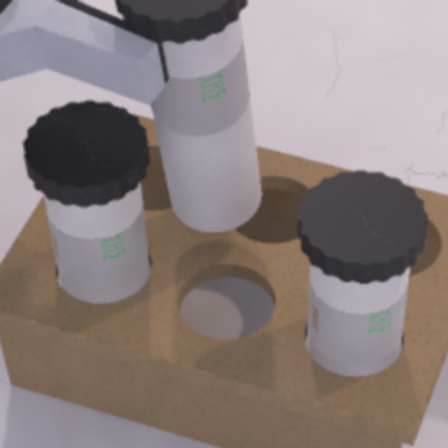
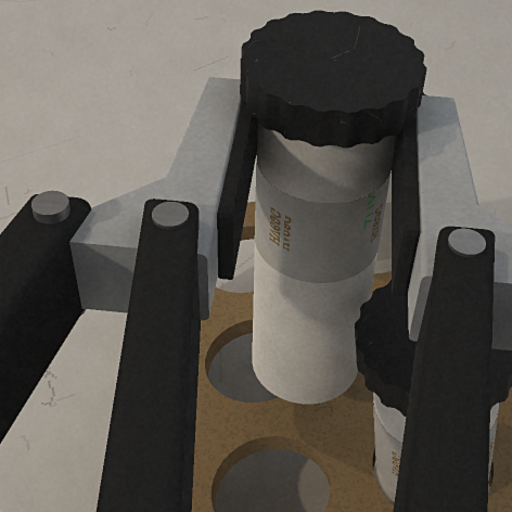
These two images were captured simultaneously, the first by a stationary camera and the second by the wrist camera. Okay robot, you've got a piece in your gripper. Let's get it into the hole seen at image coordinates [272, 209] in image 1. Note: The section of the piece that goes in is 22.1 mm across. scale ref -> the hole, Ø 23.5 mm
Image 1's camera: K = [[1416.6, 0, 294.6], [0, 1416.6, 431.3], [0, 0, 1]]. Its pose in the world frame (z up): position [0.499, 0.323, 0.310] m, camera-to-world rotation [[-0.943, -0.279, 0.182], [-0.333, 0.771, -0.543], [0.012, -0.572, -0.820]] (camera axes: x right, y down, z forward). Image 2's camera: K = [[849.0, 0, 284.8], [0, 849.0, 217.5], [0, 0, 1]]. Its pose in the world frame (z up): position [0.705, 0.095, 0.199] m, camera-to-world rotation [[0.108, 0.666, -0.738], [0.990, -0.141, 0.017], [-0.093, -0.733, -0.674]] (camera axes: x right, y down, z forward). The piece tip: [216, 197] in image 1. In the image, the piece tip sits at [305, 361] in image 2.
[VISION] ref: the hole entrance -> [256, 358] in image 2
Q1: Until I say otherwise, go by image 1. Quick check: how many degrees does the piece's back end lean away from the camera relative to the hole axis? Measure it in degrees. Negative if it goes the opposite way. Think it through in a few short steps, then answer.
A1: Bottom at [216, 197]
50 mm back along its center line: [192, 52]
If it were straight, that would be at [208, 33]
The difference has a component of 17.7 px nearer to the camera
At about 3.1 px/mm, that's 17.7 / 3.1 = 5.7 mm
Its back end leans asin(5.7 / 50) = 7° that way, so its bottom points further from the camera
Answer: -7
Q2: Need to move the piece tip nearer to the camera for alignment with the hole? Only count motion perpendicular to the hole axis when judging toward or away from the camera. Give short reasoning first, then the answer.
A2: Image 1: bottom at [216, 197], hole at [272, 209]
Image 2: bottom at [305, 361], hole at [256, 358]
Let g be the gap along the axis, d the offset away from image 1's camera, and s the offset to the right in image 1
s ≈ -13.8 mm
In image 1 it looks 2.7 mm out along the axis: 0.69 g + 0.72 d + 0.02 s = 2.7
In image 2 it looks 9.7 mm across the axis (right is positive): -0.95 d - 0.31 s = 9.7
Solving: g = 10.3 mm, d = -5.7 mm
Answer: no
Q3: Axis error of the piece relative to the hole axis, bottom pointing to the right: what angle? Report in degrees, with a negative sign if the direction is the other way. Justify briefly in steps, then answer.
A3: Bottom at [216, 197]
50 mm back along its center line: [192, 52]
If it were straight, that would be at [208, 33]
The difference has a component of 16.2 px to the left
At about 4.68 px/mm, that's 16.2 / 4.68 = 3.5 mm
Its back end leans asin(3.5 / 50) = 4° that way, so its bottom points to the right
Answer: 4
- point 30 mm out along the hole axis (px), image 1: [272, 119]
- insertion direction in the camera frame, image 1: [-0.01, 0.57, 0.82]
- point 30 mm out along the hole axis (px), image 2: [239, 265]
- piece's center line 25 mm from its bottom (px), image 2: [312, 279]
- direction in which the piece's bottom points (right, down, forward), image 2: [-0.04, 0.73, 0.68]
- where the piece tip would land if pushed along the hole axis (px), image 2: [308, 391]
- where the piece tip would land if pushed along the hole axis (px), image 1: [218, 226]
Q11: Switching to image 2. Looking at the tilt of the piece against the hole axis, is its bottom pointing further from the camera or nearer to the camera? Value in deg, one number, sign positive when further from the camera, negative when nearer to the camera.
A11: 1
